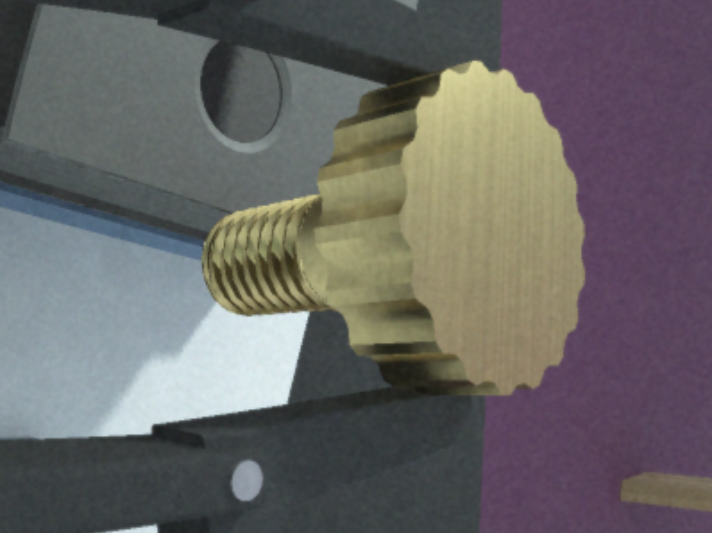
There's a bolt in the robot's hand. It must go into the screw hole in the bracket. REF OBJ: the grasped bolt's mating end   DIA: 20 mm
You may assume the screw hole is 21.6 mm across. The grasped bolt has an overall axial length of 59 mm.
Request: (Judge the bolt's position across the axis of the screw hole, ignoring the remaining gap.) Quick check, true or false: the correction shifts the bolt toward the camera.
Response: False

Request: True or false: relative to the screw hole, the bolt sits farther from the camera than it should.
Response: False

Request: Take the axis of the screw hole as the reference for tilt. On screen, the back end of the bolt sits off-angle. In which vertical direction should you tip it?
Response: Down

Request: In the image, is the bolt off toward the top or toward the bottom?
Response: Bottom

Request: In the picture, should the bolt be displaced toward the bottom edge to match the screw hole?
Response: No

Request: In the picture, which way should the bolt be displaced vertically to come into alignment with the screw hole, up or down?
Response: Up
